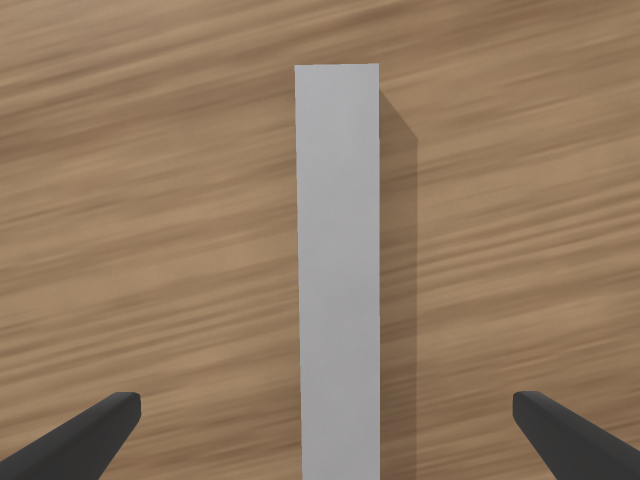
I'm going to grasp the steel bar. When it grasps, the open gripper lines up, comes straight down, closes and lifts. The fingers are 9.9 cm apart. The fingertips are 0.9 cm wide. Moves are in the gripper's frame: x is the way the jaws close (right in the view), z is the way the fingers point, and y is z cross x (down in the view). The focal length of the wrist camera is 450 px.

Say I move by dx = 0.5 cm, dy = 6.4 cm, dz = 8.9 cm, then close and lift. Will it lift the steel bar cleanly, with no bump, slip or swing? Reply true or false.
false

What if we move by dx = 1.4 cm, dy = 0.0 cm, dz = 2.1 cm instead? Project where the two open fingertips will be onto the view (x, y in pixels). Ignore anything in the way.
(213, 375) and (530, 374)

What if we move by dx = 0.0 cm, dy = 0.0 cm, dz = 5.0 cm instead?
(195, 345) and (456, 344)

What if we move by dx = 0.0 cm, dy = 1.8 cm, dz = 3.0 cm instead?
(179, 417) and (473, 416)
